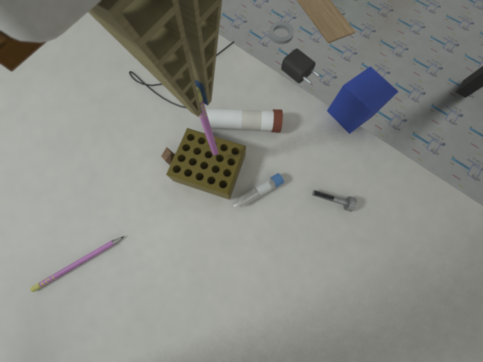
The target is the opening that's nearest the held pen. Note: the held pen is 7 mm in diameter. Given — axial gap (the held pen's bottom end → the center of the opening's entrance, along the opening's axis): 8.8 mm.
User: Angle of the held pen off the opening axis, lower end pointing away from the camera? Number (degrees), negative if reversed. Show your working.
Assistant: If it were straight, the held pen would be seen about 23° from end-on
It's seen about 25° from end-on
Its top leans 25 - 23 = 2° away from the camera, so its lower end points toward the camera
Answer: -2
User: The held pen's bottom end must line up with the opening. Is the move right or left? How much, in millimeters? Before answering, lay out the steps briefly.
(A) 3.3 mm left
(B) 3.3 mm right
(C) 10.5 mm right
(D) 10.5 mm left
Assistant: Lower end at (216, 157), opening at (219, 158)
Gap along the axis ≈ 8.8 mm
Pushed straight in, it lands at (217, 159)
Its miss has a component of 2.6 px left
Scale that way ≈ 0.79 px/mm
Offset = 2.6 / 0.79 = 3.3 mm
Answer: B
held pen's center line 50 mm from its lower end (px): (210, 137)
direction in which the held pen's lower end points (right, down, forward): [0.02, 0.30, 0.95]
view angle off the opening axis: 22°
